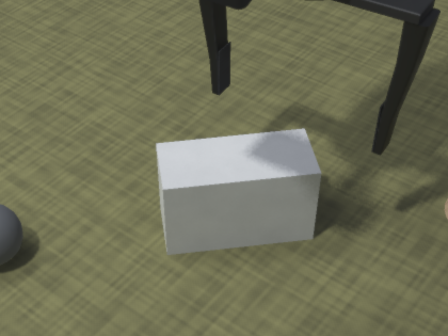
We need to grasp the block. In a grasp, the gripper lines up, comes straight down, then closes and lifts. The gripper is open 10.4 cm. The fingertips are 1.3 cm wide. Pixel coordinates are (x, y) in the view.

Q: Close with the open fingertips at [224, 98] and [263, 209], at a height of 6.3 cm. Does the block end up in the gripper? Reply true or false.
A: false
